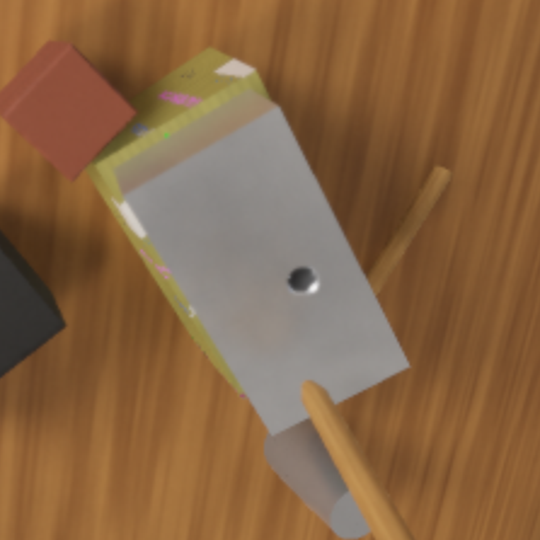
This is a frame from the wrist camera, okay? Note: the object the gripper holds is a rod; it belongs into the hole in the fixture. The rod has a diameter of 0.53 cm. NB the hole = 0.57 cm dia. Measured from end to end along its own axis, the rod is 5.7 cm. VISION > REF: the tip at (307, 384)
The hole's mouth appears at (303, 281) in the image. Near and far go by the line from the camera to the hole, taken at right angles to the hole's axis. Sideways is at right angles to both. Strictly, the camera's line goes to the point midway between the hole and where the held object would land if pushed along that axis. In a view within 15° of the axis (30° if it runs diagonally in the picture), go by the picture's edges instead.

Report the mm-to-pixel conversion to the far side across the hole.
4.2
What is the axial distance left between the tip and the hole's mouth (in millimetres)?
8 mm
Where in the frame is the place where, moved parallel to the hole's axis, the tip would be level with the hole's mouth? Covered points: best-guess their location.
(293, 362)
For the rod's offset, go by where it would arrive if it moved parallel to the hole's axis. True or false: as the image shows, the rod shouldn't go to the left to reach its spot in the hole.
True
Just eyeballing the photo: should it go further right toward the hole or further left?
It should go further right.
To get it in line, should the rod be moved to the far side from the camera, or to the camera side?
To the camera side, 16 mm.
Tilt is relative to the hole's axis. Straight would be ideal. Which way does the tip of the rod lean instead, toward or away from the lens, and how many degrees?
Toward the lens, 6.9°
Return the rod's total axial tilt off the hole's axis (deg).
7.5°
